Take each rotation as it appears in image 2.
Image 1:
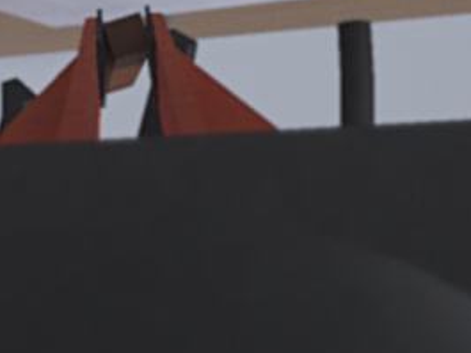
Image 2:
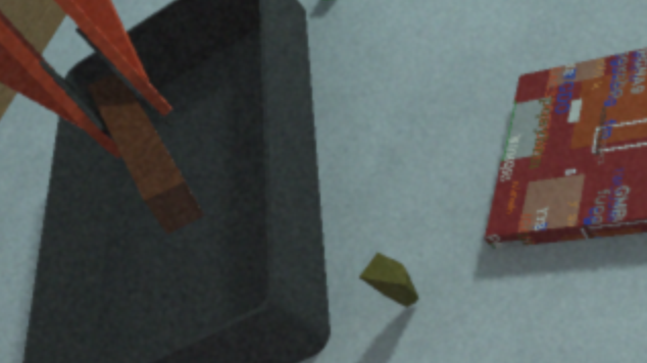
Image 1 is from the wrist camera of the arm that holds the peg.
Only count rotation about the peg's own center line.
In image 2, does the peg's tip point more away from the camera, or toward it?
toward

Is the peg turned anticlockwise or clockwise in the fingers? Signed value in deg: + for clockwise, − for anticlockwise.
15
